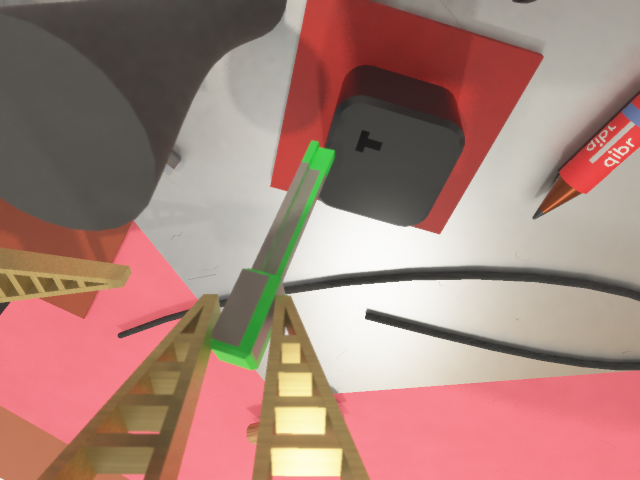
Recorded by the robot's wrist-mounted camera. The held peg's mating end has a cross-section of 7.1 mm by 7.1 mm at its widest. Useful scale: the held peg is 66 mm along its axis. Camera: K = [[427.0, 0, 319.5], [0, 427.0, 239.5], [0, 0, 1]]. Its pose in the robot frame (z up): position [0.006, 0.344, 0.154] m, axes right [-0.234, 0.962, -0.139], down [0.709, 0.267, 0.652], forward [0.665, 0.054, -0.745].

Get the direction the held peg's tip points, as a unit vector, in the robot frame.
[-0.30, 0.11, -0.95]

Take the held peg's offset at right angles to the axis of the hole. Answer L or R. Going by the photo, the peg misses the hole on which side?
L

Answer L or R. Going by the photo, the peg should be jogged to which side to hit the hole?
R

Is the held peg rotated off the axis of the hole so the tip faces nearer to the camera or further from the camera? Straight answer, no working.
Nearer

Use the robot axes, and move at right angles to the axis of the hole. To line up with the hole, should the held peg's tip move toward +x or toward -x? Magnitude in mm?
1 mm -x

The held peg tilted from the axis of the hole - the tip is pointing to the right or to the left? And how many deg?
8° right

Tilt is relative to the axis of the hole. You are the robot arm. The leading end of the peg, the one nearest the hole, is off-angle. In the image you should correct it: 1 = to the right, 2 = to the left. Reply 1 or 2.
2

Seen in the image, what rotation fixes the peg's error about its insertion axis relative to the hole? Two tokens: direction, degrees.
clockwise 13

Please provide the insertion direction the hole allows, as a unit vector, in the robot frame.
[0.00, 0.00, -1.00]

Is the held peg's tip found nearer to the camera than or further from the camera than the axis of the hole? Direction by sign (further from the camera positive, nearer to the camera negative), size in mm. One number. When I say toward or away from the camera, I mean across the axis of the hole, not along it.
0
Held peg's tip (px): [323, 150]
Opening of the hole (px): [369, 143]
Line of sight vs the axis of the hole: 28°
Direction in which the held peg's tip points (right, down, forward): [0.31, -0.80, 0.51]
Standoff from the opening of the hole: 10 mm
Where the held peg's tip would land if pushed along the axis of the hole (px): [327, 135]
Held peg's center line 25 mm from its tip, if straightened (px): [310, 199]
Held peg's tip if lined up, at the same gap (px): [368, 159]
